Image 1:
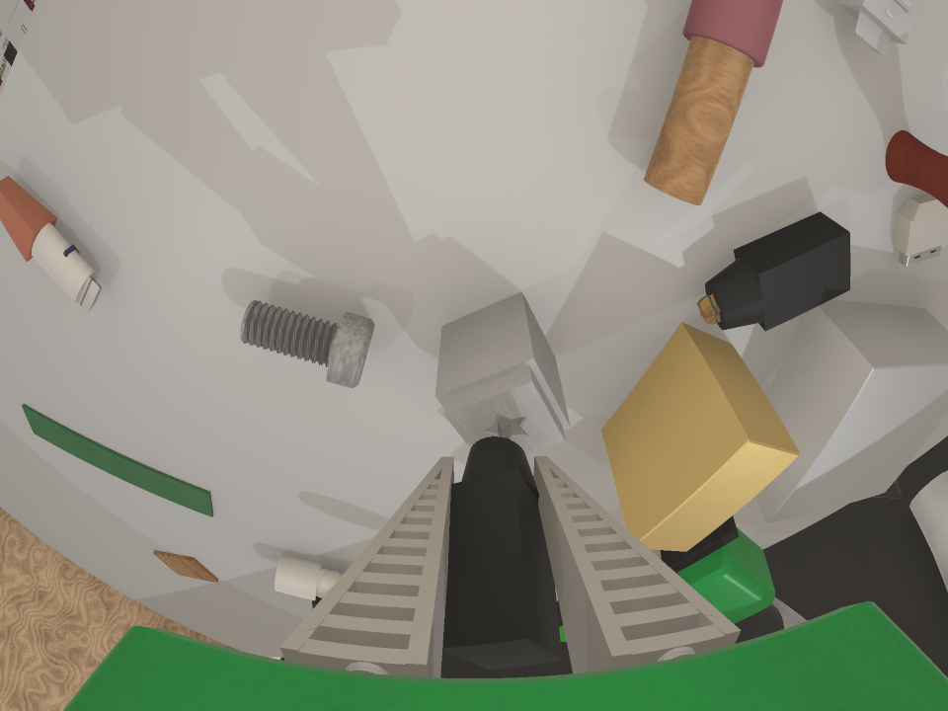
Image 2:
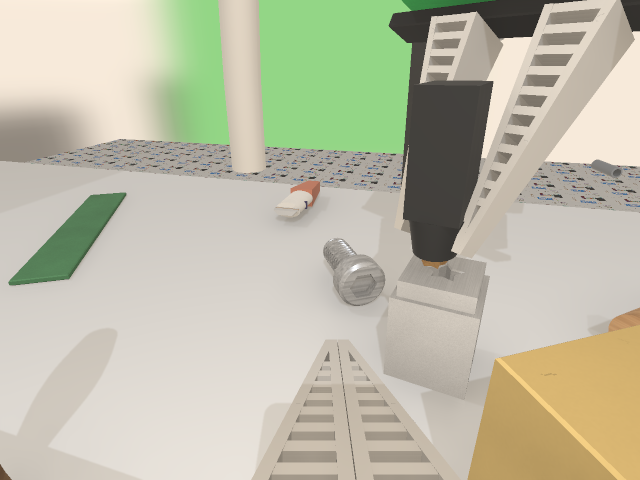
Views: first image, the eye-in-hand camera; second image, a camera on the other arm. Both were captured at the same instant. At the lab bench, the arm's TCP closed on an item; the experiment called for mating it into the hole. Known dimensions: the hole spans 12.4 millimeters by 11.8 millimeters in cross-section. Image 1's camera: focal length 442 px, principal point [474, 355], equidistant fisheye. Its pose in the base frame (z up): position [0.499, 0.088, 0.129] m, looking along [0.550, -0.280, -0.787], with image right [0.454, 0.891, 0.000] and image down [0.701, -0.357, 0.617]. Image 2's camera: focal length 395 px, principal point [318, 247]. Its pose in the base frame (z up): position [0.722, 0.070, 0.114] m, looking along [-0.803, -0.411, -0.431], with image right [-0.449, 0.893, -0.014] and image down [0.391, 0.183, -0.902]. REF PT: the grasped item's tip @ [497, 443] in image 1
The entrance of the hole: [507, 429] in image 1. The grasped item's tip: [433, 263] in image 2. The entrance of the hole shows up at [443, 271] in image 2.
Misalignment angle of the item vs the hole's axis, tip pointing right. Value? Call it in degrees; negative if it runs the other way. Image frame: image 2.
0
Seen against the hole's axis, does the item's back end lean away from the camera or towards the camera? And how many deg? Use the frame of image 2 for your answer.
0°
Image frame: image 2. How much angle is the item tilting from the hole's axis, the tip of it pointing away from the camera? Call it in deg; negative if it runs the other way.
0
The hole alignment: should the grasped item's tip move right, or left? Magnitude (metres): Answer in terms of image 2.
Right, 0.0041 m
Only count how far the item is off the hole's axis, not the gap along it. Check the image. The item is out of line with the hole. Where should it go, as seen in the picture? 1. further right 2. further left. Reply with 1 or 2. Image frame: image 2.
1
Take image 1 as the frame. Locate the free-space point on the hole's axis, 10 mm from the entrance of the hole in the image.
[509, 455]
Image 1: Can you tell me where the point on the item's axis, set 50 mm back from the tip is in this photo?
[504, 609]
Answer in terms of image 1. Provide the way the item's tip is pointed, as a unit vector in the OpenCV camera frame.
[0.00, -0.62, 0.79]
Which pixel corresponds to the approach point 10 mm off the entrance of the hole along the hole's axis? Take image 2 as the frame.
[447, 246]
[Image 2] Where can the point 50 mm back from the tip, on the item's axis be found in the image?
[450, 121]
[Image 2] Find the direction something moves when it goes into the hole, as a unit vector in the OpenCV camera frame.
[0.01, 0.90, 0.43]
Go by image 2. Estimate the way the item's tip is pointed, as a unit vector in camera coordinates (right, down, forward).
[0.01, 0.90, 0.43]
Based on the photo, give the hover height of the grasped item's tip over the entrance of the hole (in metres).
0.0030 m
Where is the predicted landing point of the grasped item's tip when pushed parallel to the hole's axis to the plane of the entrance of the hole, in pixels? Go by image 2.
[432, 270]
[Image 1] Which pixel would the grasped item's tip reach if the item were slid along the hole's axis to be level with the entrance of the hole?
[496, 436]
